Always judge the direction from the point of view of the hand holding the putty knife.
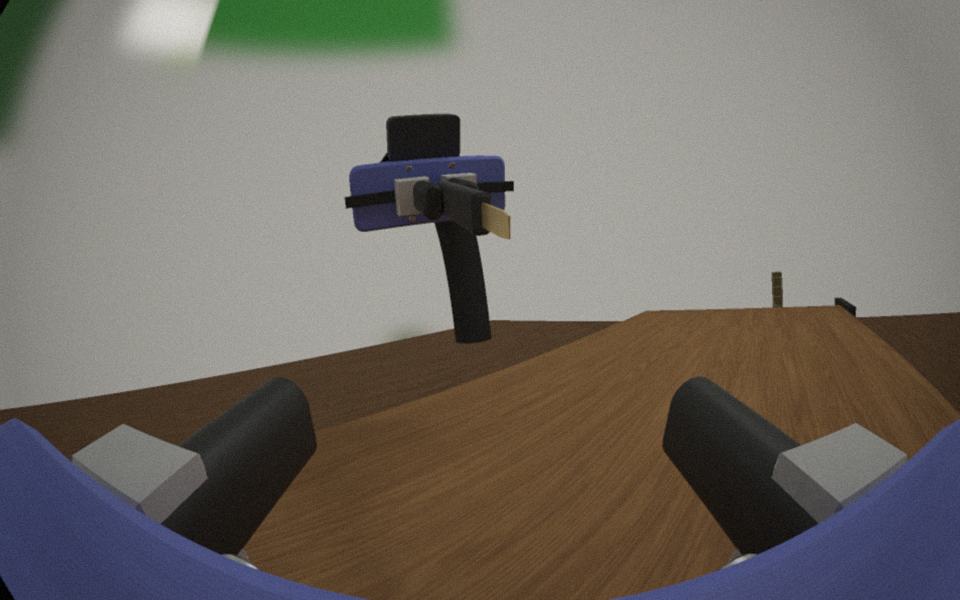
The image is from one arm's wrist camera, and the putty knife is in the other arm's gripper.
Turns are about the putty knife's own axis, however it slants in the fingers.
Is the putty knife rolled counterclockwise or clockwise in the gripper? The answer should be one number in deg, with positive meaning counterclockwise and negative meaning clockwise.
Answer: 0
